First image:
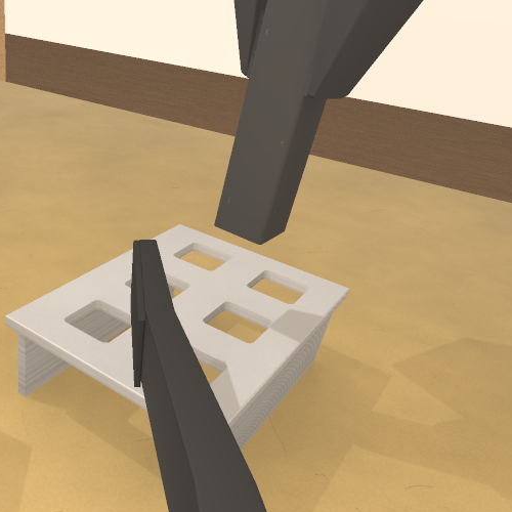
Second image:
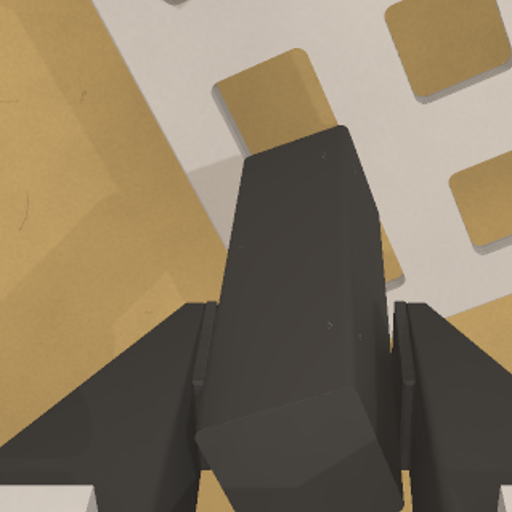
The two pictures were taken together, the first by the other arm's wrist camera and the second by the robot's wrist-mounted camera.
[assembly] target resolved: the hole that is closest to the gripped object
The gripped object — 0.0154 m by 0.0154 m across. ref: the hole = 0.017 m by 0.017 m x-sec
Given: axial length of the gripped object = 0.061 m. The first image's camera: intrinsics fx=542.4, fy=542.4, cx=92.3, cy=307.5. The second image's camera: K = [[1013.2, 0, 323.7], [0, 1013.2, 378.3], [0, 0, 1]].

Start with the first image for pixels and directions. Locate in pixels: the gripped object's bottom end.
[249, 228]
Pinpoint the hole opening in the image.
[238, 321]
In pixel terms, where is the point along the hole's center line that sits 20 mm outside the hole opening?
[253, 264]
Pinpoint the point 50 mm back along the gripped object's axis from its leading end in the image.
[302, 36]
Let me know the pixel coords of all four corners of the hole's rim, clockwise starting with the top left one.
[200, 321], [226, 300], [275, 321], [250, 344]
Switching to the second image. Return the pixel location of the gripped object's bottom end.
[312, 189]
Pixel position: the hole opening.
[276, 113]
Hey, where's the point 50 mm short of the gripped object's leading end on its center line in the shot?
[304, 399]
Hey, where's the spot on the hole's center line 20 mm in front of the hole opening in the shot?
[273, 160]
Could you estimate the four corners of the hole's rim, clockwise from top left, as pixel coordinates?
[207, 86], [303, 44], [344, 138], [252, 176]
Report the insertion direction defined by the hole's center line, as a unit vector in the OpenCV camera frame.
[-0.01, -0.56, 0.83]
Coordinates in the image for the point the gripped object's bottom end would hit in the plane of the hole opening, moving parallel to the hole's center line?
[312, 117]
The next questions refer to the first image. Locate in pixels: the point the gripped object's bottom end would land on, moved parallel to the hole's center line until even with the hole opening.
[228, 311]
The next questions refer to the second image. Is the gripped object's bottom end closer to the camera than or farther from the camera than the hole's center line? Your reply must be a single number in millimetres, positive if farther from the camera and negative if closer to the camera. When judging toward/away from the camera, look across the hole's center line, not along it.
0.5
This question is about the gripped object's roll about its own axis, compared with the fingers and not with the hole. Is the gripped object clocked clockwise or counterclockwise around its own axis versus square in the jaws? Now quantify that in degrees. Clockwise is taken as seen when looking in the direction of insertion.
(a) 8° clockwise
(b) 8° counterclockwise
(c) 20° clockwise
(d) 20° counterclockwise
d
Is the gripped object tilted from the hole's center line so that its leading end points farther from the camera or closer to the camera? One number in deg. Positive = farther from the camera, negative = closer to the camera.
-1
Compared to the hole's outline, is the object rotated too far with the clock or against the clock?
with
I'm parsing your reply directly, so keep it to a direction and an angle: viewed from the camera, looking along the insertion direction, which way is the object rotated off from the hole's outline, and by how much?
clockwise 3°
